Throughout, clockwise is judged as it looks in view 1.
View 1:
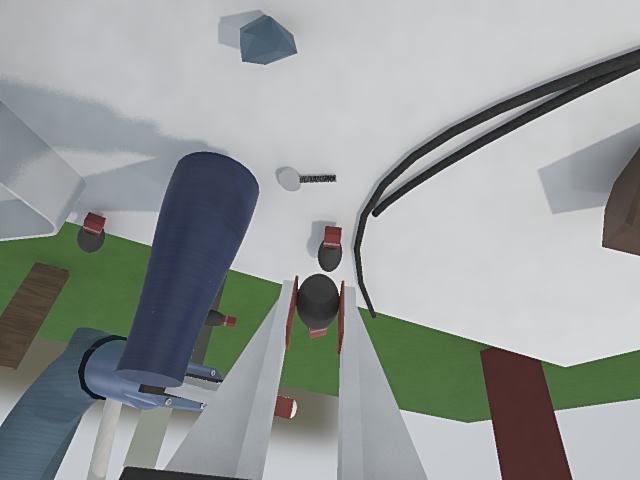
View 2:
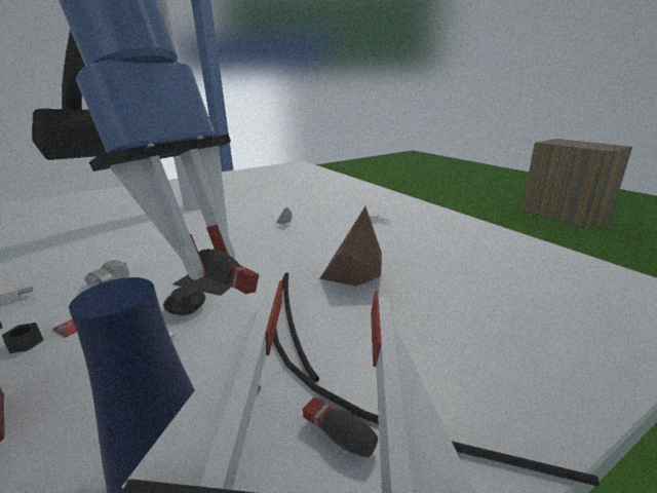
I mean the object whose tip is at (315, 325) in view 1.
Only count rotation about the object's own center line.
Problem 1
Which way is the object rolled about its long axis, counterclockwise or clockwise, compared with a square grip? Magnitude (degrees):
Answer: counterclockwise, 19°

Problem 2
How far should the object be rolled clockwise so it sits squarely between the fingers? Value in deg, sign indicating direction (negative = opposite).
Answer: 19

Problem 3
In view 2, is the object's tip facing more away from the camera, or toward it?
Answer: toward
